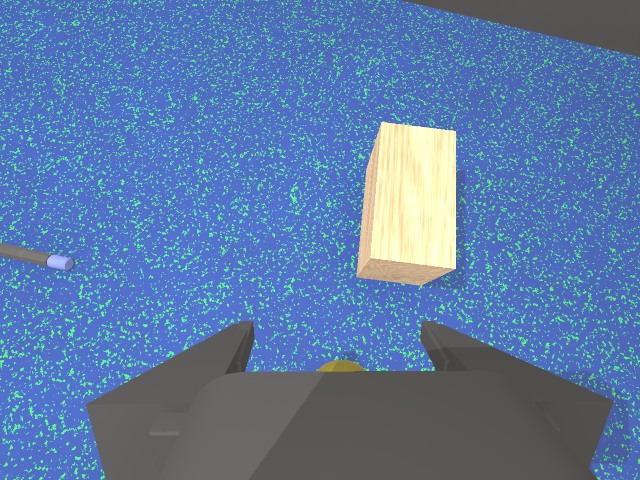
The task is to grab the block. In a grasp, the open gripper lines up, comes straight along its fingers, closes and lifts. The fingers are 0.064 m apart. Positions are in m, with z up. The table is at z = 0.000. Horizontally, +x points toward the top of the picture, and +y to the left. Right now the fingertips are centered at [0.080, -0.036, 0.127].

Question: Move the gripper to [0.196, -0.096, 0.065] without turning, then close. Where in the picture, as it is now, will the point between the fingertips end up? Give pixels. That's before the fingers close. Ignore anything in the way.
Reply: [416, 153]

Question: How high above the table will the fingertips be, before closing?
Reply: 0.065 m

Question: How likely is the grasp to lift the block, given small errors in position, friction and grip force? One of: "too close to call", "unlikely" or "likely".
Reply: likely
